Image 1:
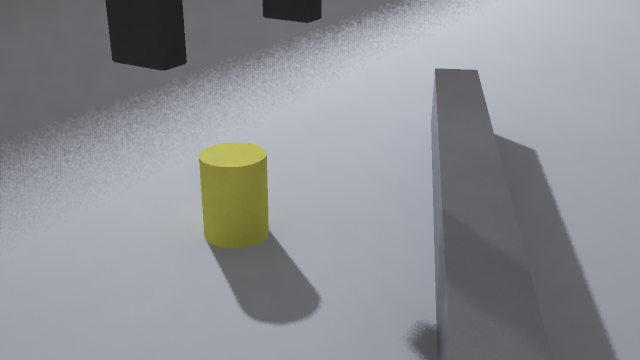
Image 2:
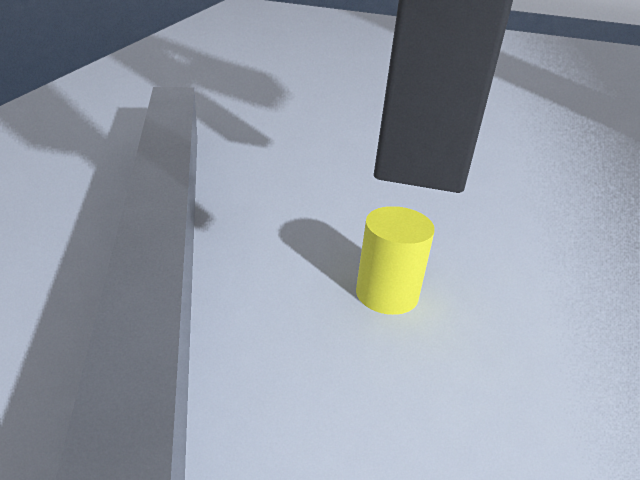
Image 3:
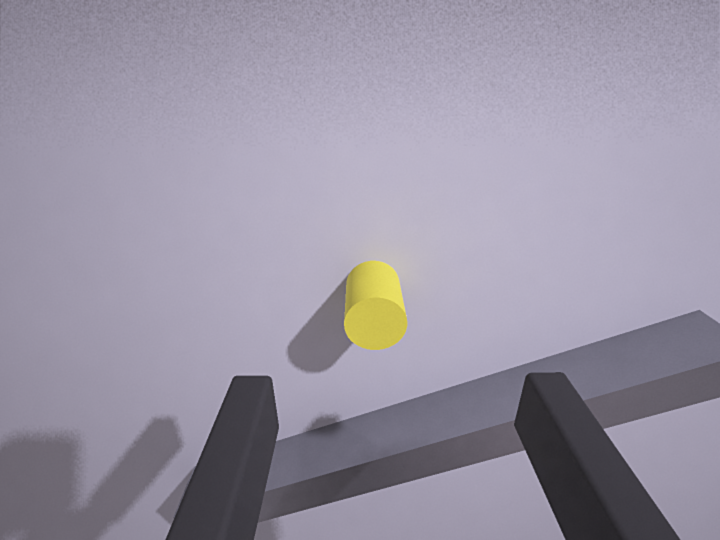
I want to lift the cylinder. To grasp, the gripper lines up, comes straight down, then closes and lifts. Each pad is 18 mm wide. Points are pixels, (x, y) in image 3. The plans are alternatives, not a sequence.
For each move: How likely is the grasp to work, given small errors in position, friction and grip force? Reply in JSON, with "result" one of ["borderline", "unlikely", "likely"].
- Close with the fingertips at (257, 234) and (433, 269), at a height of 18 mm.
{"result": "unlikely"}
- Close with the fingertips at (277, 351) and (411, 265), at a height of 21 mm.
{"result": "likely"}
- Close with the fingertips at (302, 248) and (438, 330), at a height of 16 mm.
{"result": "likely"}
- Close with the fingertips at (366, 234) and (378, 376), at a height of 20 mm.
{"result": "likely"}
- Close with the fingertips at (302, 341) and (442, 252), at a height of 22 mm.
{"result": "likely"}
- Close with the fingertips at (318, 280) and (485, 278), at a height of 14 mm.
{"result": "likely"}
